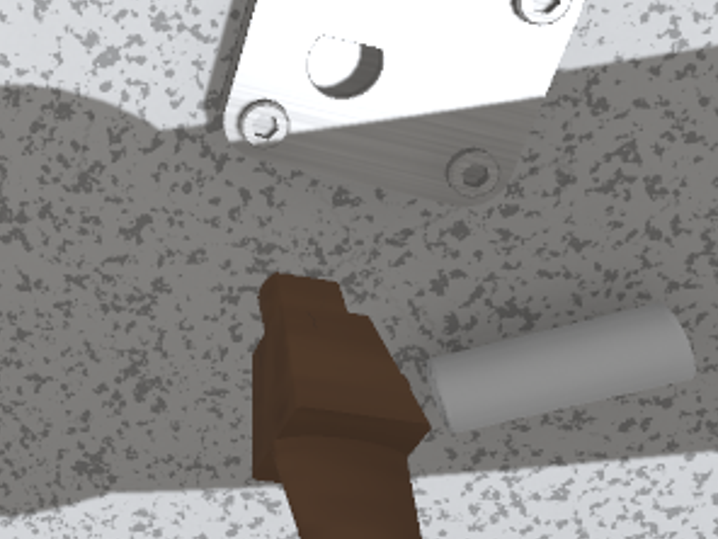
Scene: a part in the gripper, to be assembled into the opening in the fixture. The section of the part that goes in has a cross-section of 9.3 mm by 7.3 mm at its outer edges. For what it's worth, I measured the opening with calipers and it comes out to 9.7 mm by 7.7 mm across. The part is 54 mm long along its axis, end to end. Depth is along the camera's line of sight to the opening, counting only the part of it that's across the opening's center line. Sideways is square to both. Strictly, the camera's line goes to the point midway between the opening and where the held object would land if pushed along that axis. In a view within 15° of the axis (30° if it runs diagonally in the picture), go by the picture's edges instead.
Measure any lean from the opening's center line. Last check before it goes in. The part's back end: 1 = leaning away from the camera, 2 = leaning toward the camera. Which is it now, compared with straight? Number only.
1

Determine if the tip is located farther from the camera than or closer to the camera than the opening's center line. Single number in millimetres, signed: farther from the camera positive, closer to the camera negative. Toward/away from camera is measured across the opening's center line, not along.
14

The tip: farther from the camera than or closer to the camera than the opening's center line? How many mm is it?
farther, 14 mm

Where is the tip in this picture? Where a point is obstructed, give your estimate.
(297, 291)

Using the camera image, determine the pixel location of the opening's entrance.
(345, 63)

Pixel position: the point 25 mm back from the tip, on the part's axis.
(348, 491)

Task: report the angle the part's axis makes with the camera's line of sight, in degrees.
49.9 deg

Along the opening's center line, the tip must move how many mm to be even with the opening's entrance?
27 mm

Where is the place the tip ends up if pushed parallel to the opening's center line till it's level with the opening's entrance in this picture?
(270, 202)

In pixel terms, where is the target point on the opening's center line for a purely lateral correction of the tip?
(393, 124)
